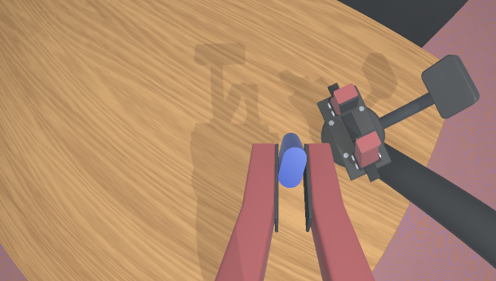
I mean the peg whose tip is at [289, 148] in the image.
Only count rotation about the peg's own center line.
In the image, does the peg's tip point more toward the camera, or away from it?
Away
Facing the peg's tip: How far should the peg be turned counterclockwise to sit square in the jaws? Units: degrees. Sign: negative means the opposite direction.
-14
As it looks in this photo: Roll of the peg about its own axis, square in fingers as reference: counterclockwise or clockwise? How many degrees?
14° clockwise
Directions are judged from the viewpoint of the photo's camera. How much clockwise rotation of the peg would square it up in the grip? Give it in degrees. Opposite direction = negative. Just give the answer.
-14
